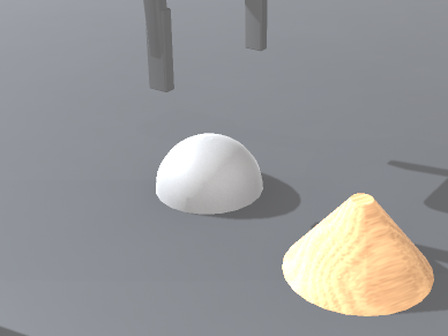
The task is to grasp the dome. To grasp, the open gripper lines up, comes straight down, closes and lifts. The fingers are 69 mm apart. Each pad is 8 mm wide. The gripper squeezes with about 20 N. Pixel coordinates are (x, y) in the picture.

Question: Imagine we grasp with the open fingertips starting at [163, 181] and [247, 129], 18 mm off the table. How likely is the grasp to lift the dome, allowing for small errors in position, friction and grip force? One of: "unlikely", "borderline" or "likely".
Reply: borderline
